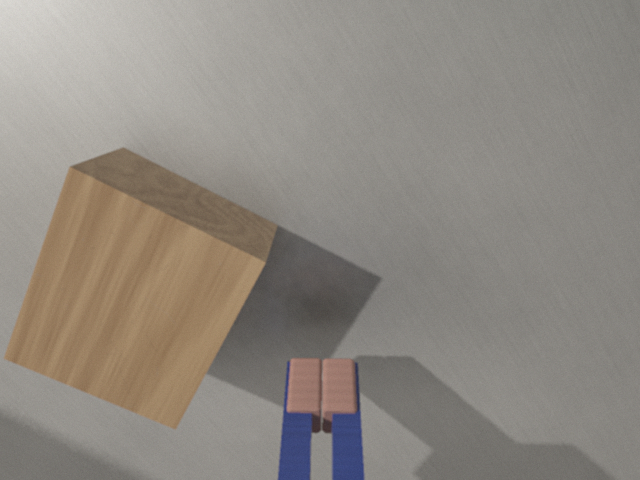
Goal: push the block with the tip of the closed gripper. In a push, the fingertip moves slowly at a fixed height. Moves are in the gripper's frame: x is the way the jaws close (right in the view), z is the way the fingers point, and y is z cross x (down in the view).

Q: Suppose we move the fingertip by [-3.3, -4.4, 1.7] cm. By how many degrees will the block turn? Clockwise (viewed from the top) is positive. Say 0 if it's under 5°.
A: -45

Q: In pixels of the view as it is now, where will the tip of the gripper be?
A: [181, 195]
